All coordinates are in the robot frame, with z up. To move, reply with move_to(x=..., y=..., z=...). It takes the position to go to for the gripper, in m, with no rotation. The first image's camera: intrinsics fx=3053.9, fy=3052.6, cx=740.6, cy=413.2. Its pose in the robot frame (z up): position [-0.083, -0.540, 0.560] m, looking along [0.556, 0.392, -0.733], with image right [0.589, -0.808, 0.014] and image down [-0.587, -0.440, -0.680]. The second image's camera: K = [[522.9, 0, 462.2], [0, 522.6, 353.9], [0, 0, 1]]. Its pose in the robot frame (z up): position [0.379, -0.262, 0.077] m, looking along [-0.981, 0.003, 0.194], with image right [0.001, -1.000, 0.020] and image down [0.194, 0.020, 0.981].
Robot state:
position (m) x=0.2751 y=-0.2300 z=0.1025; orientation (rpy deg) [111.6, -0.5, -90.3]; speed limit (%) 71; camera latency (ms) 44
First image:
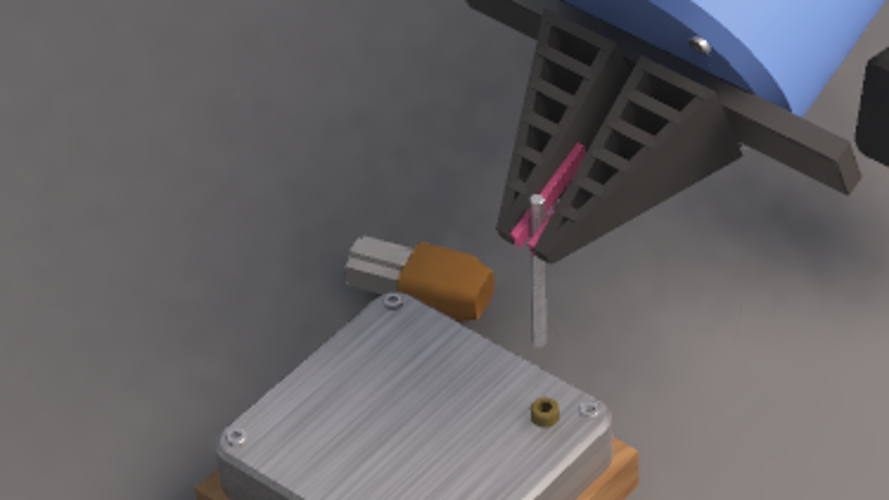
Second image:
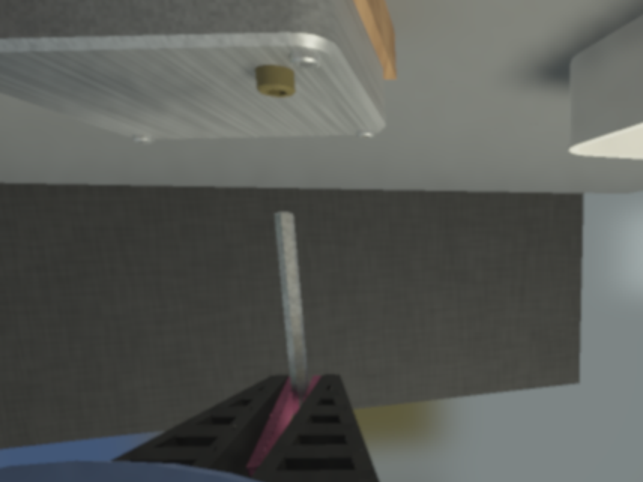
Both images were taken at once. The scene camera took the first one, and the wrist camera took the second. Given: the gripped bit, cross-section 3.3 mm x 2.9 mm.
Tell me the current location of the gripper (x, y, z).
x=0.2751 y=-0.2300 z=0.1025

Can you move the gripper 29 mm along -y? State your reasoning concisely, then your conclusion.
Now at x=0.2751 y=-0.2300 z=0.1025
Move by x=0.0000 y=-0.0290 z=0.0000
x: 0.2751 + 0.0000 = 0.2751
y: -0.2300 - 0.0290 = -0.2590
z: 0.1025 + 0.0000 = 0.1025
=> move_to(x=0.2751, y=-0.2590, z=0.1025)

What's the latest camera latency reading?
44 ms

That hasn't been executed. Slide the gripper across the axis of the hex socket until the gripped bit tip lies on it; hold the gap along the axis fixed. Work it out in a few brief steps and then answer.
Now at x=0.2751 y=-0.2300 z=0.1025
Move by x=0.0002 y=-0.0006 z=0.0000
x: 0.2751 + 0.0002 = 0.2753
y: -0.2300 - 0.0006 = -0.2306
z: 0.1025 + 0.0000 = 0.1025
=> move_to(x=0.2753, y=-0.2306, z=0.1025)
